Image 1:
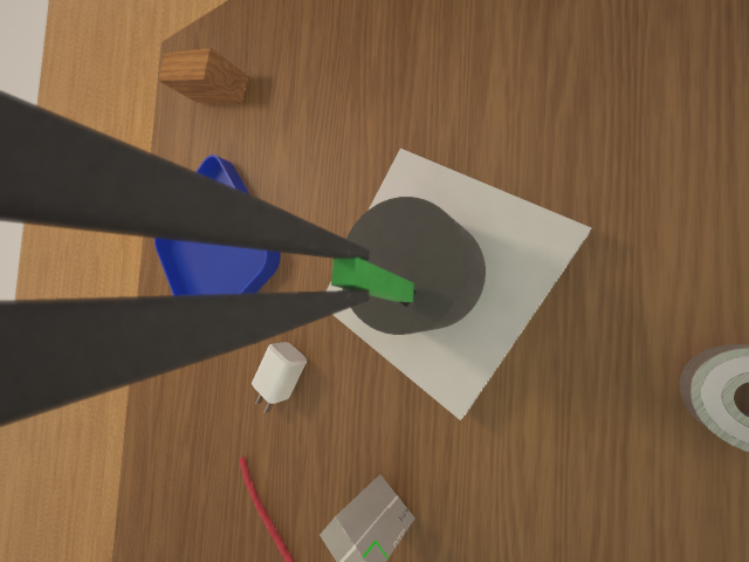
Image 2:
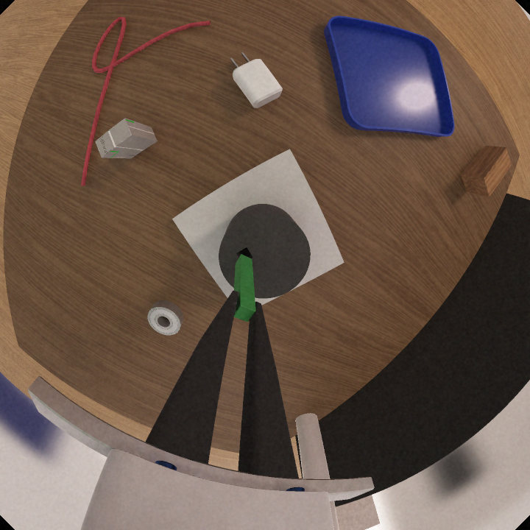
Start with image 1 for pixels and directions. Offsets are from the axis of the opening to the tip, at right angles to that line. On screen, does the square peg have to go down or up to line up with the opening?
Down

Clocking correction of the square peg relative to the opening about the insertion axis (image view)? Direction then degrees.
CW 31 deg

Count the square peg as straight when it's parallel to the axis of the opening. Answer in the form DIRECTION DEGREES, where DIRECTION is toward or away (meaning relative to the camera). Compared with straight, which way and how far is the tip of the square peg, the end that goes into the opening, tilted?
away 4

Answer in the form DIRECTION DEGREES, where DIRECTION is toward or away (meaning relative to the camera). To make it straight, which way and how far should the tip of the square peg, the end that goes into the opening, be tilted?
toward 4

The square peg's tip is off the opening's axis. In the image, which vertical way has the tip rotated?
Down

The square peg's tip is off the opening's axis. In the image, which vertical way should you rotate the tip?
Up

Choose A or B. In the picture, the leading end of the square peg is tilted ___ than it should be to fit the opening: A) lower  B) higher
A

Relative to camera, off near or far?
Near

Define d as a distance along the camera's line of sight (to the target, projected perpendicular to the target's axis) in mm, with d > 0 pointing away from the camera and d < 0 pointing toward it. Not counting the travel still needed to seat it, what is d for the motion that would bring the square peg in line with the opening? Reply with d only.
2.6

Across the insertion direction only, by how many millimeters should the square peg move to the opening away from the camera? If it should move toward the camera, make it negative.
+2.6 mm
